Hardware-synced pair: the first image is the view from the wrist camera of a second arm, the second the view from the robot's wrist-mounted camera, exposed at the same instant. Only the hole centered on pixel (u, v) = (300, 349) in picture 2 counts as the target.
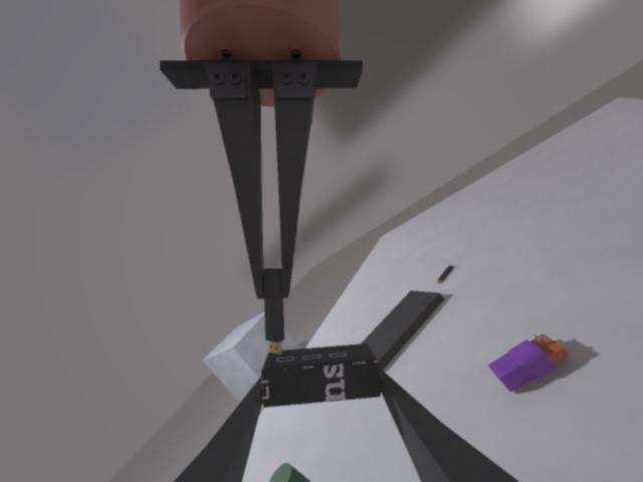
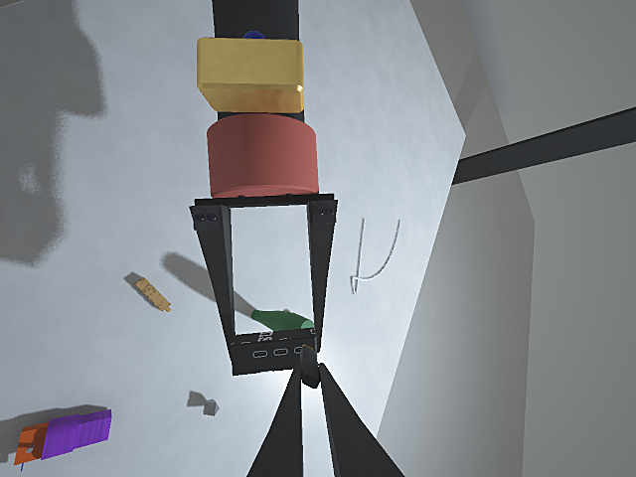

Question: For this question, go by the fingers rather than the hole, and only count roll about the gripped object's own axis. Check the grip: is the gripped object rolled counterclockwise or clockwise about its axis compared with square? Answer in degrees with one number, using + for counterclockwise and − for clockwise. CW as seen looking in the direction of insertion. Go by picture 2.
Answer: -31.9

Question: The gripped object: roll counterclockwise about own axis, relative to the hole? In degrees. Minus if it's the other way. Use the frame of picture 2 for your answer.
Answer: -31.9

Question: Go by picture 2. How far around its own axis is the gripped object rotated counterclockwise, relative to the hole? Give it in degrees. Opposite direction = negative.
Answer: -31.9

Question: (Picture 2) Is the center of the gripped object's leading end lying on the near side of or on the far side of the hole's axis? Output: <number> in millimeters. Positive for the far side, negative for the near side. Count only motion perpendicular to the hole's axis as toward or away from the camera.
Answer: -2.8

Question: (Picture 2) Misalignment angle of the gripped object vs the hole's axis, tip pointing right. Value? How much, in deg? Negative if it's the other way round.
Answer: 1.4
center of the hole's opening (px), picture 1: (285, 359)
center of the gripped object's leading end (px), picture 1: (275, 352)
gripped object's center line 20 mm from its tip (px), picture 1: (274, 315)
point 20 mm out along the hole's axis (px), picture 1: (283, 323)
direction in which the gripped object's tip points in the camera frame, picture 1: [0.03, 1.00, 0.00]
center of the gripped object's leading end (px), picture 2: (307, 347)
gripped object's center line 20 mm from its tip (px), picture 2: (308, 360)
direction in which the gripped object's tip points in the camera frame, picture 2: [-0.08, 0.02, 1.00]
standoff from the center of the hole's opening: 5.4 mm
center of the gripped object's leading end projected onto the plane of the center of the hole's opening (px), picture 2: (307, 344)
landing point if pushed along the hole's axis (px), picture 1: (276, 362)

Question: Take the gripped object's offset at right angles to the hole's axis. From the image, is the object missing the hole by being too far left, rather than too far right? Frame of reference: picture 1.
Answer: Yes
